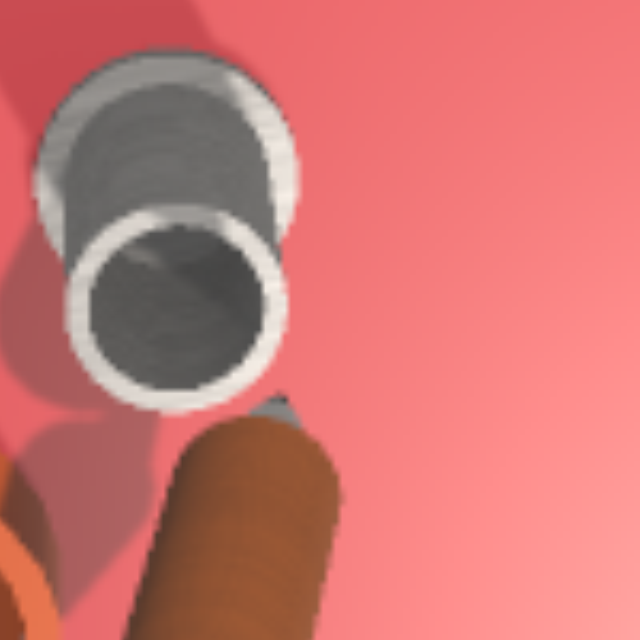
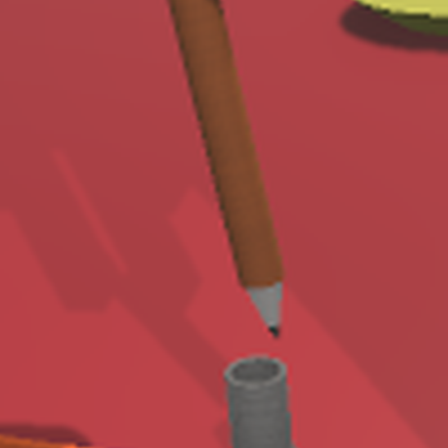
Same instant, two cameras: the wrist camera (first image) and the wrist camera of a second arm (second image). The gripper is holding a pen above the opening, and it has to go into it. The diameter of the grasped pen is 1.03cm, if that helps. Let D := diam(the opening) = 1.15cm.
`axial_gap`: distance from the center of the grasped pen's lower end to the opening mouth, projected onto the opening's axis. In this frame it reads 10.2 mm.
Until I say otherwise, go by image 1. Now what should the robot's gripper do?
Tilt the pen's rear end 8 degrees right, pivoting on its leading end. Move the pen 6.0 mm left and 3.0 mm to the near side. Then slide it straight in.
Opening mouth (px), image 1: [176, 309]
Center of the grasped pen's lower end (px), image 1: [279, 400]
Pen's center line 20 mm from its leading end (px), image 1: [246, 530]
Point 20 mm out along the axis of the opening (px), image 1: [185, 428]
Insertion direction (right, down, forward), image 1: [0.04, -0.48, 0.87]
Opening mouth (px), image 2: [255, 371]
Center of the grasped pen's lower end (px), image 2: [276, 338]
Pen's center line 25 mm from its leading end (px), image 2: [252, 236]
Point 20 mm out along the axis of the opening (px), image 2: [248, 293]
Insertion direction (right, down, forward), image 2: [0.04, 0.84, 0.53]
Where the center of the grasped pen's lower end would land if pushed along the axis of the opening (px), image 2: [280, 377]
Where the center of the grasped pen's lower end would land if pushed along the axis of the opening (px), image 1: [272, 341]
